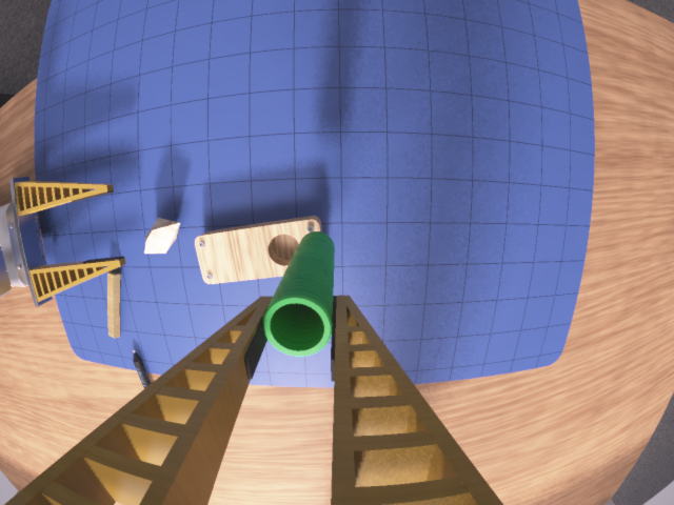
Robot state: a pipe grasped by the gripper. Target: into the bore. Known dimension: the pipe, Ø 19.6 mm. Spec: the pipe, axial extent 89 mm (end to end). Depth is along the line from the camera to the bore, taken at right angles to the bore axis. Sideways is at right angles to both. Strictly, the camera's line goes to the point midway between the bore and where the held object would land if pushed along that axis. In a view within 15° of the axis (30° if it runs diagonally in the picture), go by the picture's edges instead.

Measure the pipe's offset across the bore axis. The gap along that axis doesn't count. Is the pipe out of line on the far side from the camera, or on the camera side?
On the camera side, 14 mm.
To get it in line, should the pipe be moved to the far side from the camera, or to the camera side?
To the far side from the camera, 14 mm.
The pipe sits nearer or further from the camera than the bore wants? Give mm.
Nearer, 14 mm.
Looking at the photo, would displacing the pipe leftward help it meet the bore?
Yes
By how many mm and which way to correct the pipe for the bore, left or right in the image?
16 mm left
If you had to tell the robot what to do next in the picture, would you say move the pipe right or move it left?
I'd say move it left.
